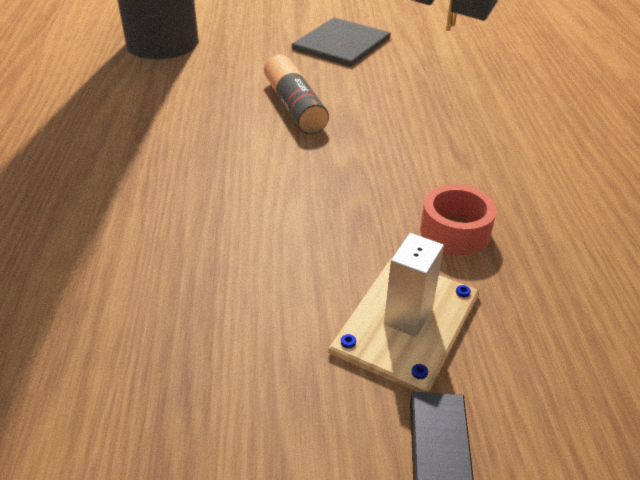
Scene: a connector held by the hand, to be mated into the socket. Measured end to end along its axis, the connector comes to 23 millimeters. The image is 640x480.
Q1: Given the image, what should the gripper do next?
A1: It's lined up and straight, so slide it straight in.
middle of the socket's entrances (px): [418, 252]
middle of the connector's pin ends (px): [450, 27]
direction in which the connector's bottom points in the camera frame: [-0.01, 0.75, 0.66]
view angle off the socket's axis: 49 deg
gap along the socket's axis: 82.9 mm
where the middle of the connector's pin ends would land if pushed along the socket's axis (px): [417, 252]
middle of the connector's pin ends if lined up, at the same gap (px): [451, 27]
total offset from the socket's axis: 0.3 mm
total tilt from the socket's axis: 0 deg
